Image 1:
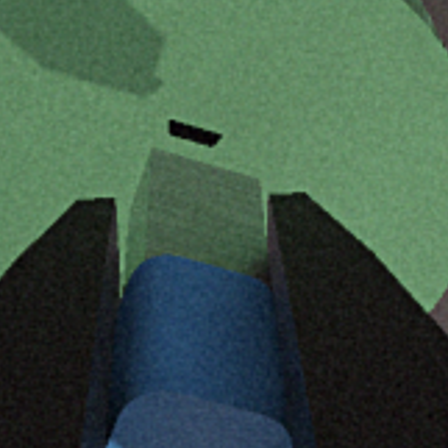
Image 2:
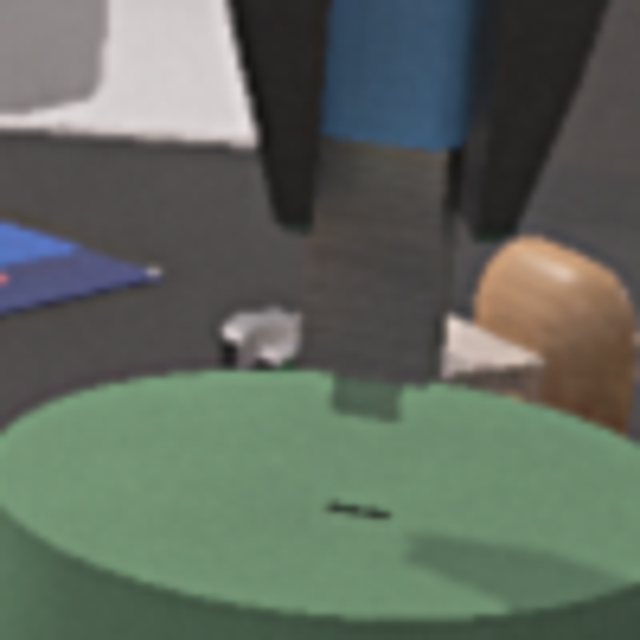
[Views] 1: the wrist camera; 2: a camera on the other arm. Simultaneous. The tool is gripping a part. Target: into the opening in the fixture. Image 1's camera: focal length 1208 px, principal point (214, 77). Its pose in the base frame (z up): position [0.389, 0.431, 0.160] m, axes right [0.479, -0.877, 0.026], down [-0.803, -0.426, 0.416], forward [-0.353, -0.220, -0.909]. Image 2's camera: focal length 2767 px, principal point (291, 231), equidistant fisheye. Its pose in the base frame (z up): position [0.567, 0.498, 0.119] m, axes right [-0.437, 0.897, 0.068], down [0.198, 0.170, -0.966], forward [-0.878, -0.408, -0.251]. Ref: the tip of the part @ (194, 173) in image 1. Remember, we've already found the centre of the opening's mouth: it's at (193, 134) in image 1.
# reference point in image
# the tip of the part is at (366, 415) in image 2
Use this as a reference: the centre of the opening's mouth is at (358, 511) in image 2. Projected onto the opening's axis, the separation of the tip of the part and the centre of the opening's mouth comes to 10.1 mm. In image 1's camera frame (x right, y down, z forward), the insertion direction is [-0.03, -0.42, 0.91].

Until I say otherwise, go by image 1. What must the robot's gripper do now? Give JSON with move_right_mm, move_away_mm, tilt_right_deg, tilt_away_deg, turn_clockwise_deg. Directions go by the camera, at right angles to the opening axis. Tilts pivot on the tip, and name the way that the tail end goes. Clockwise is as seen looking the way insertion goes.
{"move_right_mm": 0.0, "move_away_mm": -0.1, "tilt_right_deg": 0, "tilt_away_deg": 1, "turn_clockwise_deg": 0}
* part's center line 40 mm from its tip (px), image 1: (196, 385)
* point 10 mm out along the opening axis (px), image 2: (365, 416)
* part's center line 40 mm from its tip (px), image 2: (400, 19)
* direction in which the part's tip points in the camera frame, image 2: [-0.08, 0.96, 0.26]
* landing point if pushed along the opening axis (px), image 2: (358, 510)
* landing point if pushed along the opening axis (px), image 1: (193, 134)
